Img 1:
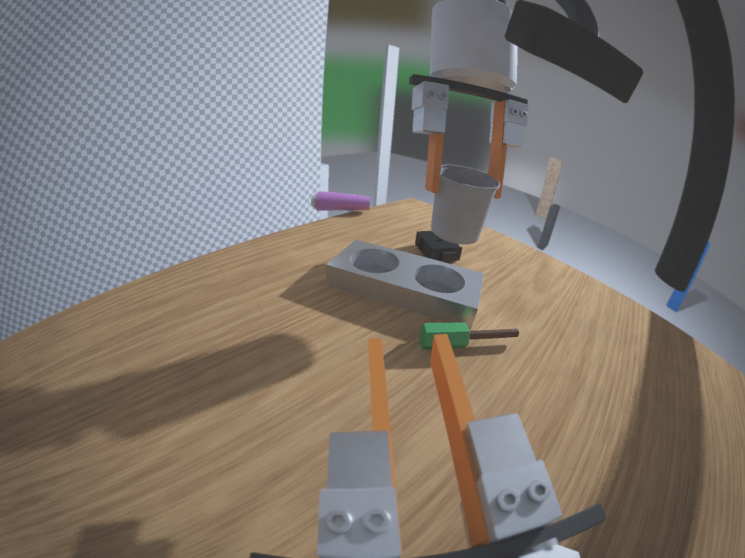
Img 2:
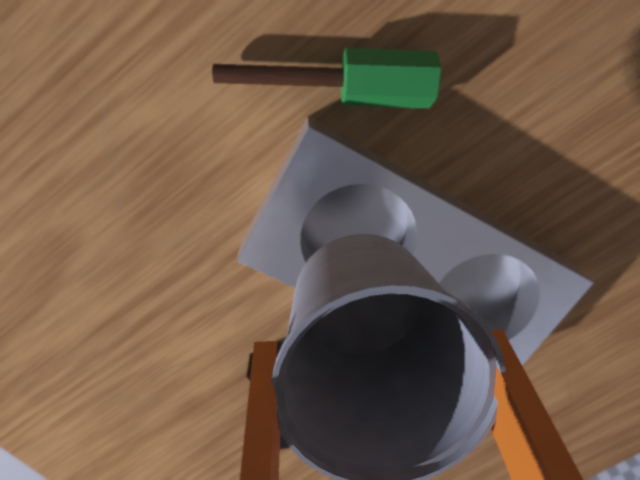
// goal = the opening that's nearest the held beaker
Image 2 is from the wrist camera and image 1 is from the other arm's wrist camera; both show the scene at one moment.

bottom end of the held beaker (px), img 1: [455, 231]
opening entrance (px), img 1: [439, 277]
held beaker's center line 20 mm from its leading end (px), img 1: [460, 207]
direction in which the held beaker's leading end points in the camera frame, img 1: [-0.07, 0.78, 0.62]
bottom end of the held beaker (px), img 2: [361, 297]
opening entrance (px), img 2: [358, 240]
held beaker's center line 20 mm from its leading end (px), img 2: [370, 330]
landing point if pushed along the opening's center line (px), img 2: [347, 237]
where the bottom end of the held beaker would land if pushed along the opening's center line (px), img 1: [444, 278]
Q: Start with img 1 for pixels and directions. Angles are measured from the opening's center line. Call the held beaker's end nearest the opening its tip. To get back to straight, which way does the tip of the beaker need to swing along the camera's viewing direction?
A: Toward the camera
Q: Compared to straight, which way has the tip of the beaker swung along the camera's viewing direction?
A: Away from the camera
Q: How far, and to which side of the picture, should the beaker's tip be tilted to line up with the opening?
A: 2.0° to the right
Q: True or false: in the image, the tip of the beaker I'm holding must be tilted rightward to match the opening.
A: True
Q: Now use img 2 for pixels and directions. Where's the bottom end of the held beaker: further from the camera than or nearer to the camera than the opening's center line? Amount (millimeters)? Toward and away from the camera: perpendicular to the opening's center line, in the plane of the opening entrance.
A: 2.1 mm nearer
